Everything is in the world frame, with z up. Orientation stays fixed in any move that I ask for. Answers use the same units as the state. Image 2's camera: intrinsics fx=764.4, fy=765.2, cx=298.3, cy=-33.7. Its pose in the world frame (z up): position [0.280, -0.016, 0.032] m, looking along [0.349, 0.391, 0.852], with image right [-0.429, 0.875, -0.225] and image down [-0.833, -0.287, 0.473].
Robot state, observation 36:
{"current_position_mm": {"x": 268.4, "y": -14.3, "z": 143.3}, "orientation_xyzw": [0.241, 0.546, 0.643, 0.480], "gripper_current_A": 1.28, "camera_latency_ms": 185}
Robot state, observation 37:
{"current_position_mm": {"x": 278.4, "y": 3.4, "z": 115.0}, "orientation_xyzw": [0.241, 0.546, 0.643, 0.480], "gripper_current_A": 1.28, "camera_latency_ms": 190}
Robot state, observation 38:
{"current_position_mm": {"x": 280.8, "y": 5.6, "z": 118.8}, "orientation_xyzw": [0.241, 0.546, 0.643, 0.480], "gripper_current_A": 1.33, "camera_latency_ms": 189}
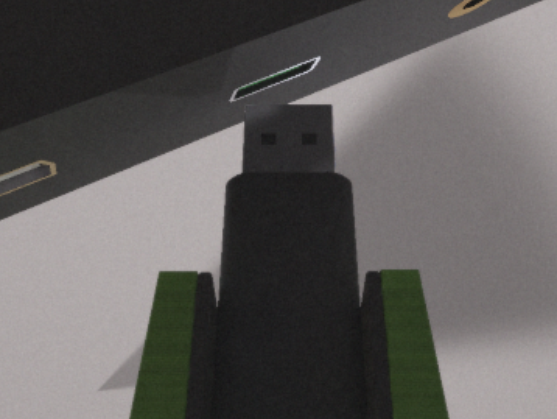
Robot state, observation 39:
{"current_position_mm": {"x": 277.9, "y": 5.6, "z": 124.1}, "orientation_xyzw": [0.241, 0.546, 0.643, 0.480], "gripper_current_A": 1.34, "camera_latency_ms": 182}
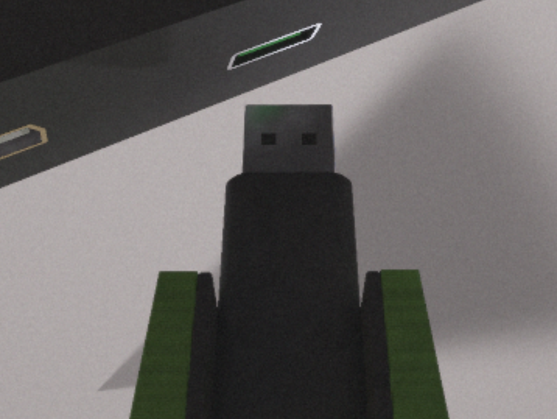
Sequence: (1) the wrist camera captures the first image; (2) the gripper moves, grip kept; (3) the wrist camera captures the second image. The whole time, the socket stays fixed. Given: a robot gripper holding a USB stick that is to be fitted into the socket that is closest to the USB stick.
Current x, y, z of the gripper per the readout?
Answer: {"x": 277.9, "y": 5.6, "z": 124.1}

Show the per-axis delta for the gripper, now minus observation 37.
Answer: {"x": -0.5, "y": 2.2, "z": 9.1}
